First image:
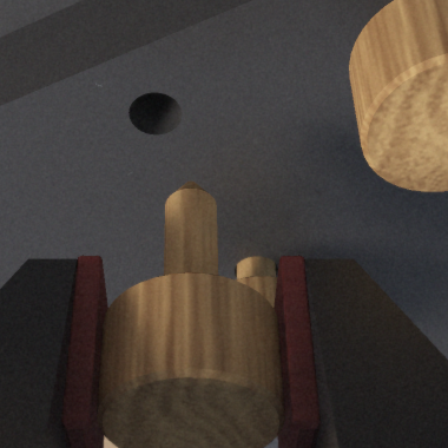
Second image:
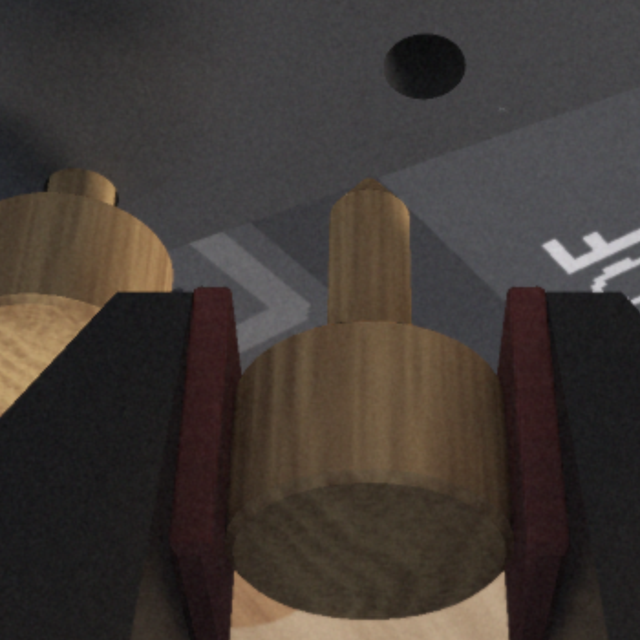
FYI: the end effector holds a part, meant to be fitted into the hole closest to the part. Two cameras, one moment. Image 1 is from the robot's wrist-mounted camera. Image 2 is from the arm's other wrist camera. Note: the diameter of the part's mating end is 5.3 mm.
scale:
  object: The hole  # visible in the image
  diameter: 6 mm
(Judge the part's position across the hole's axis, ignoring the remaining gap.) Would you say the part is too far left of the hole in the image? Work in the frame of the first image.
No
